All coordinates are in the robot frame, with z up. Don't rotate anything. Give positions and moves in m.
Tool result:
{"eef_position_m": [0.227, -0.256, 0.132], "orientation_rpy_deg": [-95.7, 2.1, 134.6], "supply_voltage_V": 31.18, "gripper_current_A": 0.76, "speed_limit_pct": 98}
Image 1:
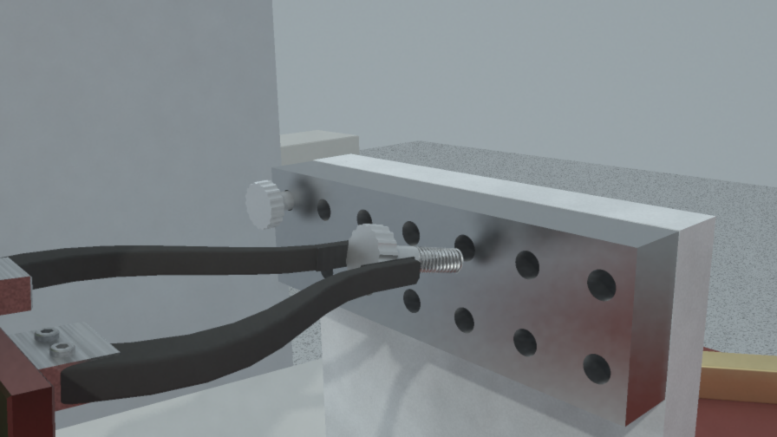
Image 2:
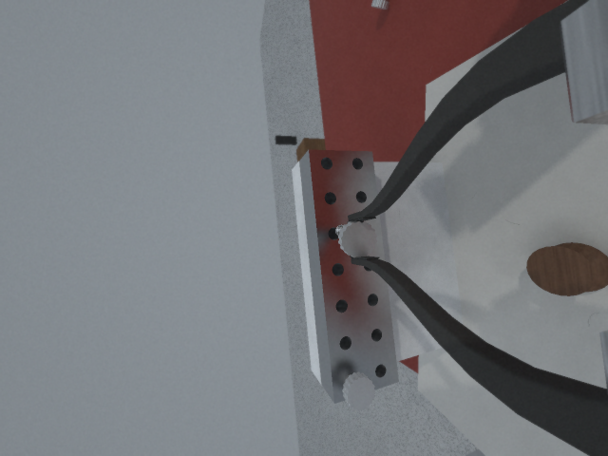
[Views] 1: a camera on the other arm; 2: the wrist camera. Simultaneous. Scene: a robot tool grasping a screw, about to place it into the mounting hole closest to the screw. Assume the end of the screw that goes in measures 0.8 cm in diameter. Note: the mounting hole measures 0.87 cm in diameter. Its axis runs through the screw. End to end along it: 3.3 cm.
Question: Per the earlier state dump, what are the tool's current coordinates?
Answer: [0.227, -0.256, 0.132]
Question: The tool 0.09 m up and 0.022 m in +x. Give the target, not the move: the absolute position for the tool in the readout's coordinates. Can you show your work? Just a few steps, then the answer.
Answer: Now at [0.227, -0.256, 0.132]
Move by [0.022, 0.000, 0.090]
x: 0.227 + 0.022 = 0.249
y: -0.256 + 0.000 = -0.256
z: 0.132 + 0.090 = 0.222
So: [0.249, -0.256, 0.222]
